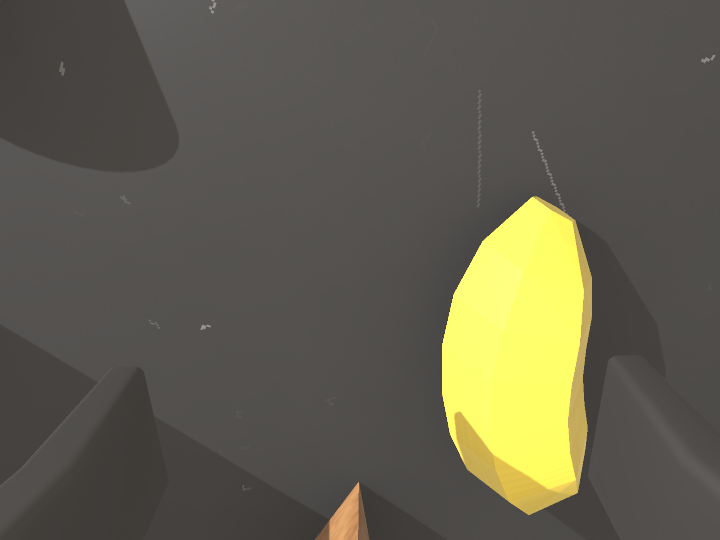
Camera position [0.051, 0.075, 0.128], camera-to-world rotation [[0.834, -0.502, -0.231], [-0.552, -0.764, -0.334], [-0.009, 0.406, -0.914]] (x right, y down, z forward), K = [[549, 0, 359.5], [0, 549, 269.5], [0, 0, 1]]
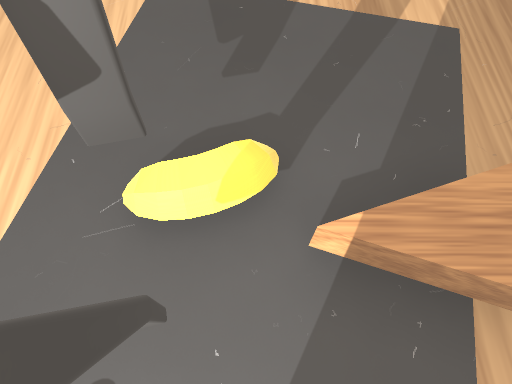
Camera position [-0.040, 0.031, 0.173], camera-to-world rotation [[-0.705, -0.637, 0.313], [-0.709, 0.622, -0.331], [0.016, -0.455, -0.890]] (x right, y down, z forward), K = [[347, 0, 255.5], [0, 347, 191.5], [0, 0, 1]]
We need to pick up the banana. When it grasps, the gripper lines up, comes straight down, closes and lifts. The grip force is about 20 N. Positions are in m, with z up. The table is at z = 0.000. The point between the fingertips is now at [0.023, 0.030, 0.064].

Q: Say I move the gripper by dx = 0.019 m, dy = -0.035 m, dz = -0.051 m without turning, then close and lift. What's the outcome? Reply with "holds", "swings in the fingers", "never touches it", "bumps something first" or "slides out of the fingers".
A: holds

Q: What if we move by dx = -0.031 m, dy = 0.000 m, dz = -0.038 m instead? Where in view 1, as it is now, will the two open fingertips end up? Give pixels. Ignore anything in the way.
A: [112, 375] and [398, 368]

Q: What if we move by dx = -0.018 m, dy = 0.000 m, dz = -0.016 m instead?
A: [112, 413] and [466, 406]

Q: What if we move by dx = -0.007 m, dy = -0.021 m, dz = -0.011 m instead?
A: [228, 479] and [584, 473]
